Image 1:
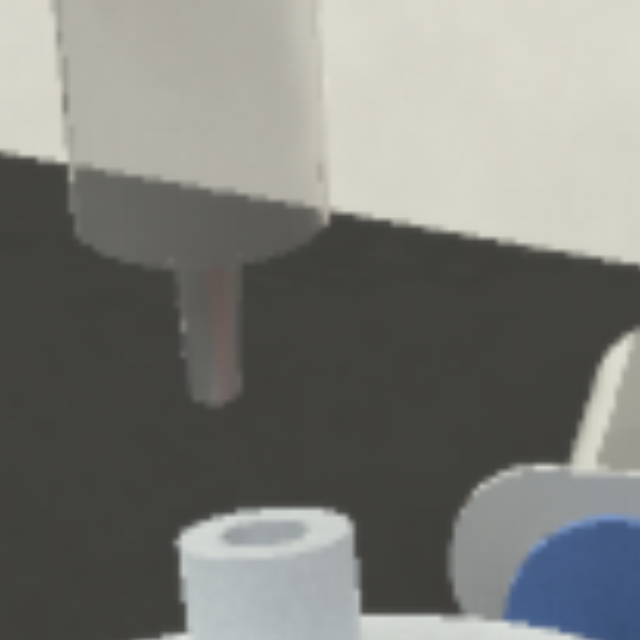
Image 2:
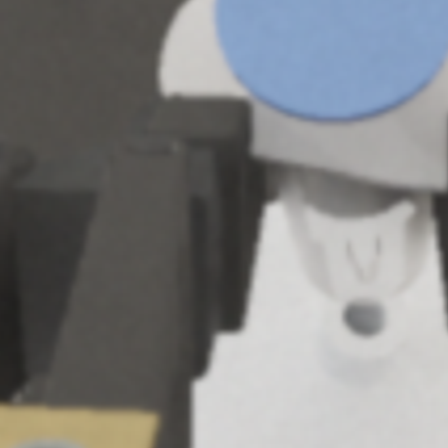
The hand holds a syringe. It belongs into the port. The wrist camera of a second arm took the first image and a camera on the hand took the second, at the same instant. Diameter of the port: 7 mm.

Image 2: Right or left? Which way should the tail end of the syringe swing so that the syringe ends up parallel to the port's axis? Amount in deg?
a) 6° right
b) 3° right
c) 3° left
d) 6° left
a
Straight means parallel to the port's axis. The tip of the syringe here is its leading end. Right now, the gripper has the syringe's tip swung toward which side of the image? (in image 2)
Right
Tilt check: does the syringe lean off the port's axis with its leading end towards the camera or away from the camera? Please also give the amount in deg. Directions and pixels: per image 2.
away, 11°
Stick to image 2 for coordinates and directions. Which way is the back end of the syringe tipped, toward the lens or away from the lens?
Toward the lens
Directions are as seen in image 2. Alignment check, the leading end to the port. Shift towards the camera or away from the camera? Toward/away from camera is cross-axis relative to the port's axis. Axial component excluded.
towards
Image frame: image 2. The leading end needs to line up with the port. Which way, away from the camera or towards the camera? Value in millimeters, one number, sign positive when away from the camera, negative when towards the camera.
-2.1
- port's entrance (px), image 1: (265, 532)
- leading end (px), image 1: (215, 391)
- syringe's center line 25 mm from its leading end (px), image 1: (192, 68)
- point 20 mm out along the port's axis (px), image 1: (236, 269)
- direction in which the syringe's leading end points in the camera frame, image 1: [0.02, 0.81, 0.59]
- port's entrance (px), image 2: (365, 317)
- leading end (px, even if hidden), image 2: (366, 269)
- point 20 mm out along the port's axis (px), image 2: (381, 256)
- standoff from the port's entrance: 11.0 mm
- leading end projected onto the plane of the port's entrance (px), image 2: (358, 302)
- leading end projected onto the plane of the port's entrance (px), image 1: (230, 534)
